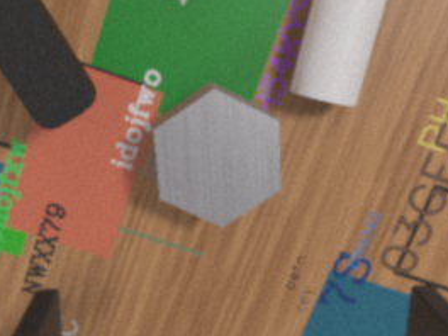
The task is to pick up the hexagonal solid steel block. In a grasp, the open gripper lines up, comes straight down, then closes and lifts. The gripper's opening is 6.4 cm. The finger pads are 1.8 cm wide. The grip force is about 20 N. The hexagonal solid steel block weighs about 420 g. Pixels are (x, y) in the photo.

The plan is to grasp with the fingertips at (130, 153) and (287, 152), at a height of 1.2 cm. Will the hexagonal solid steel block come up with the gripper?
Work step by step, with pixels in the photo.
Way in: clear.
The fingers overlap it by 1.6 cm from their tips.
Width at the pads: 4.7 cm
Once gripped, the pads press on it head-on.
Weight: about 420 g
Center of mass: (216, 152), 0.1 cm horizontally from the middle of where it's gripped
The pads can hold that.
Answer: Yes.
